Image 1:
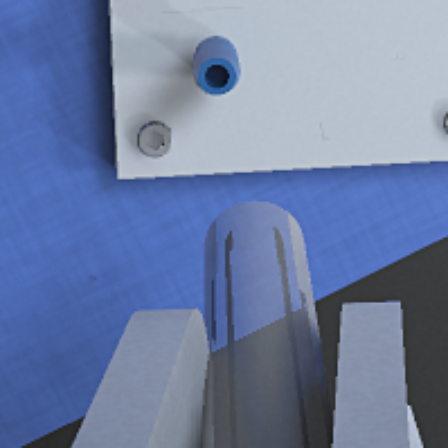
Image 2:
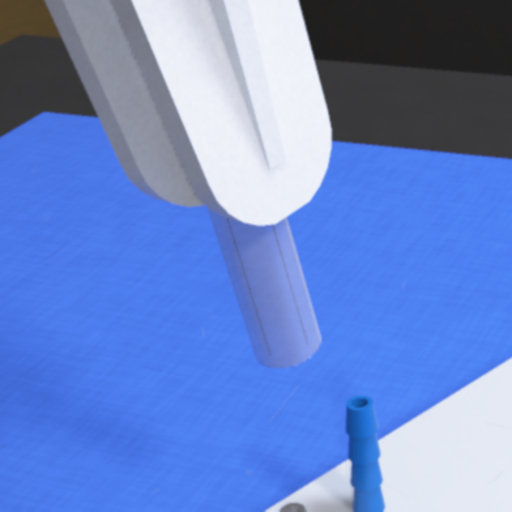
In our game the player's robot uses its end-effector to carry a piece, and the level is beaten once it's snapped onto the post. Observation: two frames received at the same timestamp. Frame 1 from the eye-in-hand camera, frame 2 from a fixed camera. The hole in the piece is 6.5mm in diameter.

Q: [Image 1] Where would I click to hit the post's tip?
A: [216, 76]
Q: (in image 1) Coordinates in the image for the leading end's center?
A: [254, 246]
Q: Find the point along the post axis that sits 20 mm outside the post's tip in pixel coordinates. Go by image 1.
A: [218, 97]
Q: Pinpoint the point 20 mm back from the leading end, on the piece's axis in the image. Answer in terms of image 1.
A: [260, 329]
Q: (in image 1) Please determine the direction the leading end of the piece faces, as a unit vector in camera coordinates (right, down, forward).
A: [-0.13, -0.23, 0.97]
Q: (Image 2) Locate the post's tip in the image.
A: [359, 402]
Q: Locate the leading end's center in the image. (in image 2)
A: [288, 347]
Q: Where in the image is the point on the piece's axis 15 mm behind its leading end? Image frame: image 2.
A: [265, 273]
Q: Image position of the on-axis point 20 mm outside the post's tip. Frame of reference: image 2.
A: [350, 304]
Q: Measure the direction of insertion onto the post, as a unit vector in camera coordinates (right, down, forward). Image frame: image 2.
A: [0.05, 0.91, 0.42]
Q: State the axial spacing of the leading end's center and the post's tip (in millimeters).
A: 20.6
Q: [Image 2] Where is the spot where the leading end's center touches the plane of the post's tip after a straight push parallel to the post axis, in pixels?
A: [300, 452]
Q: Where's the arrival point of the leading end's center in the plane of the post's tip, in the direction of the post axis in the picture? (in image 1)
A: [248, 208]
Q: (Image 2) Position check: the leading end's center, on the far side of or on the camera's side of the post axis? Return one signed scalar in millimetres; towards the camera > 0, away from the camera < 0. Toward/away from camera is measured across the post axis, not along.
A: 13.0
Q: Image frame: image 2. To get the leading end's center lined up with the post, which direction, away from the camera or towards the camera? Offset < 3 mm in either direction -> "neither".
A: away
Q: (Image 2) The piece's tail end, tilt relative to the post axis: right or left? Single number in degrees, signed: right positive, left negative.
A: -8
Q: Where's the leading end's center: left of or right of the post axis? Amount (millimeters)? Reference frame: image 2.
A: 11.1 mm left
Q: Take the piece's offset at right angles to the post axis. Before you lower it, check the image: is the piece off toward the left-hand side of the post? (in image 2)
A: Yes
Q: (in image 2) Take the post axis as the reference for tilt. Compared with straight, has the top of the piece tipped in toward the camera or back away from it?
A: It has tipped 6 degrees in toward the camera.
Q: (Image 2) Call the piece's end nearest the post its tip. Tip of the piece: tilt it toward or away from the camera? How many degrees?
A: Toward, 6°
